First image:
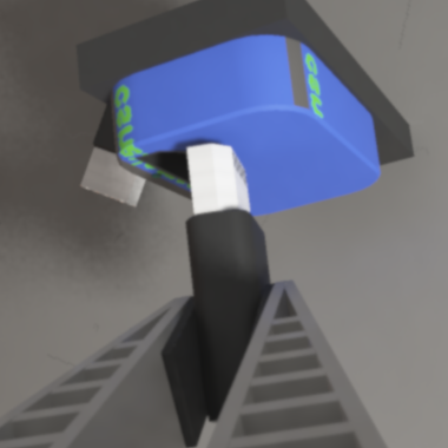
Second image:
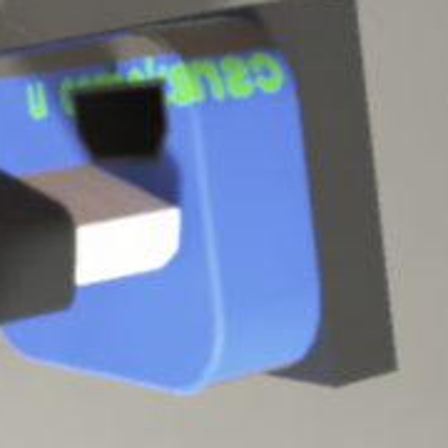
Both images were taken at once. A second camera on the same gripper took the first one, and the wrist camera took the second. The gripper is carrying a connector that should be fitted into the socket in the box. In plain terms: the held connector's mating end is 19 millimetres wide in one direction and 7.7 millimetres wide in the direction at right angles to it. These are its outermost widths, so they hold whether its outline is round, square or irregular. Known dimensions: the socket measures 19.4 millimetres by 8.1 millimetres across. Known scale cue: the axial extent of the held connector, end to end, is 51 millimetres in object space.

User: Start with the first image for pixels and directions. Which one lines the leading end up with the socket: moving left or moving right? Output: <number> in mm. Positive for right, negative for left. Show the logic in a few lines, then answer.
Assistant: Leading end at (219, 161), socket at (184, 166)
Gap along the axis ≈ 3.0 mm
Pushed straight in, it lands at (217, 147)
Its miss has a component of 35.2 px right
Scale that way ≈ 4.99 px/mm
Offset = 35.2 / 4.99 = 7.1 mm
=> -7.1
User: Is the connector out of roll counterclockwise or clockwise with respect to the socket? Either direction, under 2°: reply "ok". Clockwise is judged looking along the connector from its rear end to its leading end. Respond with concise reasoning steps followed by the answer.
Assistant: Across its leading end, its midline runs from (200, 164) to (238, 158)
Matched to the socket, that would run from (202, 166) to (236, 156)
So it's rolled about 17° clockwise
=> Clockwise
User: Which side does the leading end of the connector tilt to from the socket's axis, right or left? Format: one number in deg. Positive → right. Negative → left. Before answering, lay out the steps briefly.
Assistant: Leading end at (219, 161)
30 mm back along its center line: (236, 309)
If it were straight, that would be at (236, 309)
The difference has a component of 0.0 px left
At about 5.27 px/mm, that's 0.0 / 5.27 = 0.0 mm
Its rear end leans asin(0.0 / 30) = 0° that way
=> 0
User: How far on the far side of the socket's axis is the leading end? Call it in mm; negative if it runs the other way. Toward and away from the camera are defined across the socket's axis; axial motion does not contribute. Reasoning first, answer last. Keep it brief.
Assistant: The first image: leading end at (219, 161), socket at (184, 166)
The second image: leading end at (131, 216), socket at (120, 123)
Let g be the gap along the axis, d the offset away from the first image's camera, and s the offset to the right in the first image
s ≈ 7.1 mm
In the first image it looks -0.6 mm out along the axis: 0.93 g + 0.36 d - 0.01 s = -0.6
In the second image it looks 10.7 mm across the axis (down is positive): -0.52 d + 0.86 s = 10.7
Solving: g = 2.9 mm, d = -8.8 mm
=> -8.8
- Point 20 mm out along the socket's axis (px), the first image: (194, 259)
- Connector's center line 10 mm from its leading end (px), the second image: (56, 230)
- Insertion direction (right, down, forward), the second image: [0.87, -0.16, 0.46]
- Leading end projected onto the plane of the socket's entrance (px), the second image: (152, 211)
